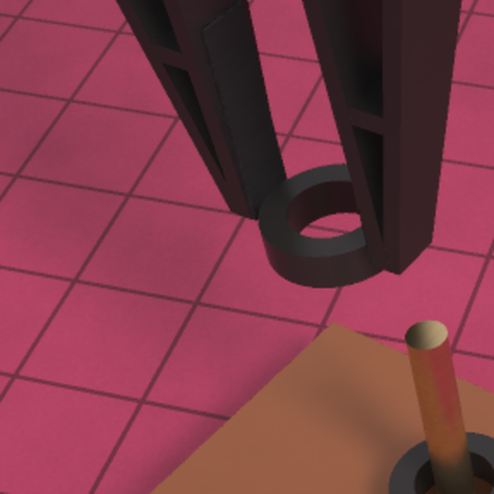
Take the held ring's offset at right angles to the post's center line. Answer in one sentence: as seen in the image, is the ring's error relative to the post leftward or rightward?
Its error is leftward.
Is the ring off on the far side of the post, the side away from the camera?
Yes
